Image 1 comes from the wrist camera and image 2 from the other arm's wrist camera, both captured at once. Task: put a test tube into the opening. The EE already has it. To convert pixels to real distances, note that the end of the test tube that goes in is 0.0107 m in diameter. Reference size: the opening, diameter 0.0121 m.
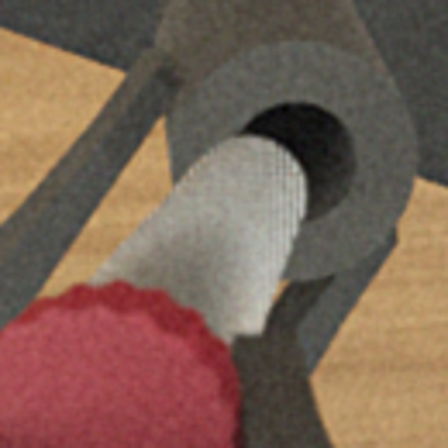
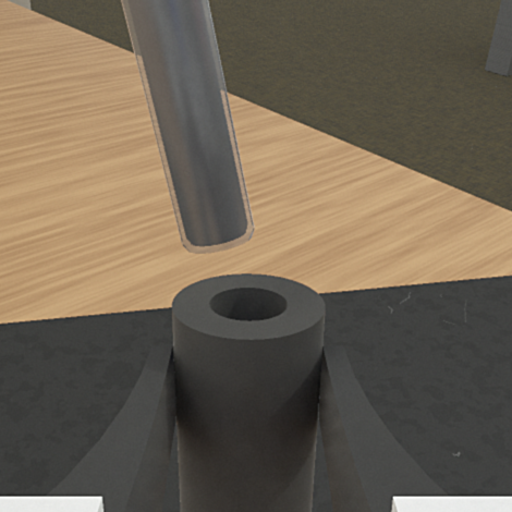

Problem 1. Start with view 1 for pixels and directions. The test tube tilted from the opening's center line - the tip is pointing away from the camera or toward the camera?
away
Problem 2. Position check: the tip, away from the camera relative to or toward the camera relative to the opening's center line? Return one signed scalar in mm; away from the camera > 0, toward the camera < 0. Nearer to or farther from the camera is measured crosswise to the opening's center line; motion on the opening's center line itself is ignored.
-1.6
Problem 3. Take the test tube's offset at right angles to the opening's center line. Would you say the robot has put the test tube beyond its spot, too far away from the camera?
No
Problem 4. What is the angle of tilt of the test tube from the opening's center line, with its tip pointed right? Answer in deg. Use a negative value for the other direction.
5
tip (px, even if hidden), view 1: (247, 194)
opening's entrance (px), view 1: (294, 163)
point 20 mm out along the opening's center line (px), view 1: (313, 226)
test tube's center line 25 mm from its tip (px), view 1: (226, 229)
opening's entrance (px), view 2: (248, 303)
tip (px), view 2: (219, 241)
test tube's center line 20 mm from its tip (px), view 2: (187, 99)
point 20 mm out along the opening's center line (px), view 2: (250, 175)
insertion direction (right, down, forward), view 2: [-0.01, 0.88, 0.47]
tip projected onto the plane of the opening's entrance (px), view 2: (220, 311)
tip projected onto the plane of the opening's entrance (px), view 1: (240, 161)
